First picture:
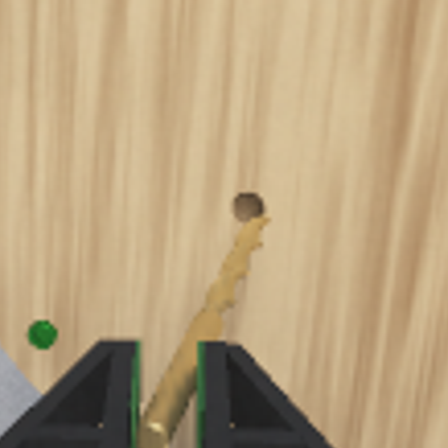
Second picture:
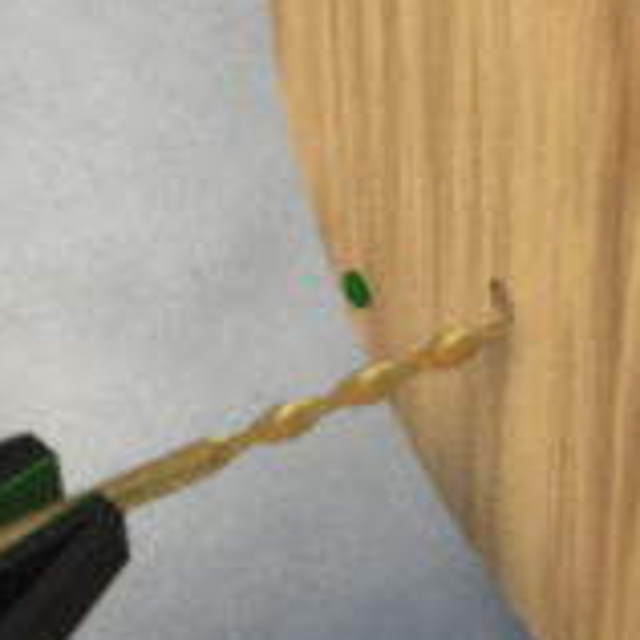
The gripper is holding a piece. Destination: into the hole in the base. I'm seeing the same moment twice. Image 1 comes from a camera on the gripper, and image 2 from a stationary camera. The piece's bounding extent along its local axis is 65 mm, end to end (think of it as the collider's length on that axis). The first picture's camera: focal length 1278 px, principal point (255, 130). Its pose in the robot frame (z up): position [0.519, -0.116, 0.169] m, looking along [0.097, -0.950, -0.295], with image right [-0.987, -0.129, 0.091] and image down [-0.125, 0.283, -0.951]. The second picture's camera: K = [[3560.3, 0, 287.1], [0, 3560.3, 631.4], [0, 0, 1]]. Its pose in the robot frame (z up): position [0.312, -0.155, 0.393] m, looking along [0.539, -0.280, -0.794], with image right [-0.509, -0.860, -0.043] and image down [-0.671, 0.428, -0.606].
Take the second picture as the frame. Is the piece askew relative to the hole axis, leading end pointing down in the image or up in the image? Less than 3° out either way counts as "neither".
neither
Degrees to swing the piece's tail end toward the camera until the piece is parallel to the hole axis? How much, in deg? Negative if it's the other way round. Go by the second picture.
2
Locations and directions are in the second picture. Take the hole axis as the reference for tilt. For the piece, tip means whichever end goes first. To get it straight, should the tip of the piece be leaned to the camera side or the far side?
Lean it 2° to the far side.
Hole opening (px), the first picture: (248, 208)
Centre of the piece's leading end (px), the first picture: (258, 222)
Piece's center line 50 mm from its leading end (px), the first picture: (183, 374)
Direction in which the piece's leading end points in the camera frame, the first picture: [0.18, -0.29, 0.94]
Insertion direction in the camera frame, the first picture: [0.13, -0.28, 0.95]
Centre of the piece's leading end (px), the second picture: (499, 328)
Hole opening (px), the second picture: (502, 301)
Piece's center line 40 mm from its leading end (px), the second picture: (179, 468)
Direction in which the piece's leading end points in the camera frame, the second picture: [0.88, -0.40, 0.24]
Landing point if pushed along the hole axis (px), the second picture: (512, 322)
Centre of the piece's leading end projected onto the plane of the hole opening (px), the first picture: (260, 218)
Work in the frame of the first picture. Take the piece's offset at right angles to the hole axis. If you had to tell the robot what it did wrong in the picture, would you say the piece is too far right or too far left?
I'd say it's too far right.
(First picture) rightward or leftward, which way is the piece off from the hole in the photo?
rightward
